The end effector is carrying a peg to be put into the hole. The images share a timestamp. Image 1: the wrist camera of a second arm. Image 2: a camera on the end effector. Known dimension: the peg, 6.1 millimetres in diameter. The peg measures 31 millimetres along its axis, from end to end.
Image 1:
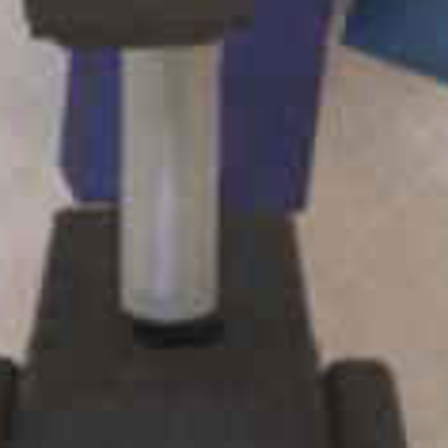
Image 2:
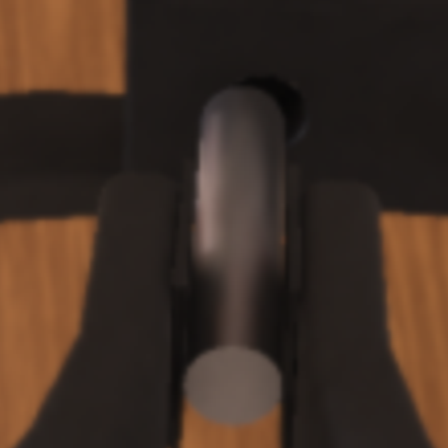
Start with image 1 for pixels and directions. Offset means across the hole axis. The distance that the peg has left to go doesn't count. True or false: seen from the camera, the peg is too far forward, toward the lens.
True

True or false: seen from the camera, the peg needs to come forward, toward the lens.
False

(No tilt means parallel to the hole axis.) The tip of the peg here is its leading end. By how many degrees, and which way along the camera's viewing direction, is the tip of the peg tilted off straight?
2° toward the camera

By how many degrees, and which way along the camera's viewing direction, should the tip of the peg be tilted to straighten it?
2° away from the camera

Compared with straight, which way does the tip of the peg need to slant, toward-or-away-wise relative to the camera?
Away from the camera

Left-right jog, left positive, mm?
-0.7 mm
